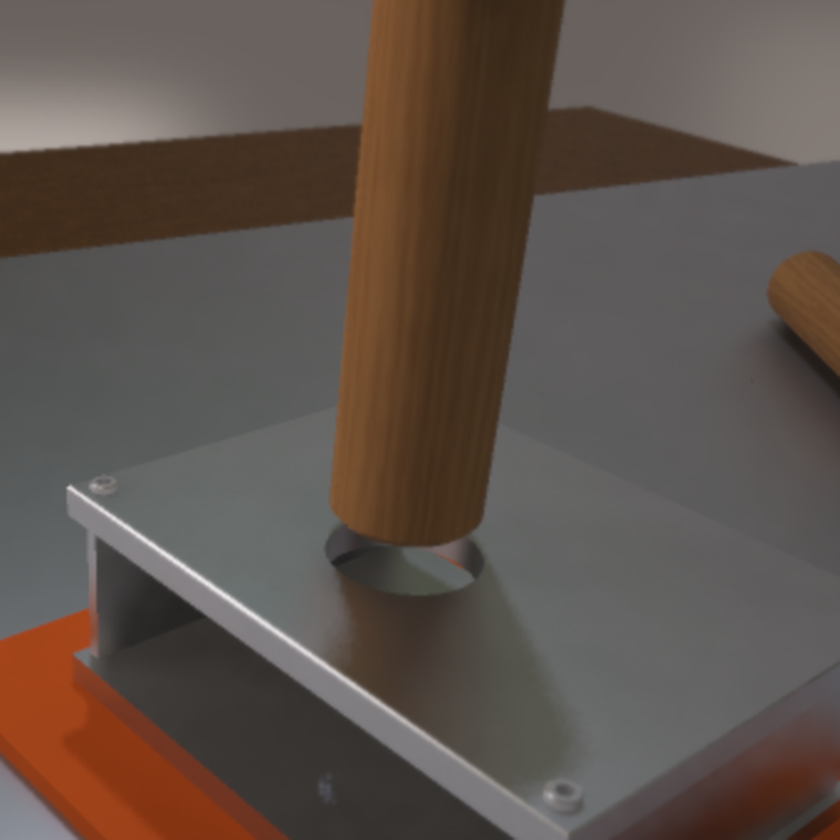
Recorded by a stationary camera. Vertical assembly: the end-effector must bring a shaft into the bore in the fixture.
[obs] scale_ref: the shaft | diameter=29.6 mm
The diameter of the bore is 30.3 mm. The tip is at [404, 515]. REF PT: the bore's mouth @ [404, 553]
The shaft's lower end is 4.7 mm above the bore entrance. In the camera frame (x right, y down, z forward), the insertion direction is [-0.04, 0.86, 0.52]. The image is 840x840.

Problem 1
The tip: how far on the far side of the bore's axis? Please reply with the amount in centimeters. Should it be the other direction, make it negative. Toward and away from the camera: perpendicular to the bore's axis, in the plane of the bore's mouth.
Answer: +0.68
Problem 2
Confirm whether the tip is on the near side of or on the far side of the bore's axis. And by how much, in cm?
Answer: Far side, 0.68 cm
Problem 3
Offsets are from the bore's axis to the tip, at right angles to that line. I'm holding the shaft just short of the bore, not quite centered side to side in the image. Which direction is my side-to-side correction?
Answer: Rightward.
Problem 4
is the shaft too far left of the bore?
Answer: yes
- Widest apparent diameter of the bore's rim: 159 px
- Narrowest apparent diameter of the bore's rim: 77 px
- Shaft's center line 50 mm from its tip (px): [436, 259]
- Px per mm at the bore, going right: 5.3
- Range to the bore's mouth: 24.4 cm
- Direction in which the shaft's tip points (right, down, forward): [-0.04, 0.86, 0.52]
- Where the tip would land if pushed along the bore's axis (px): [402, 536]
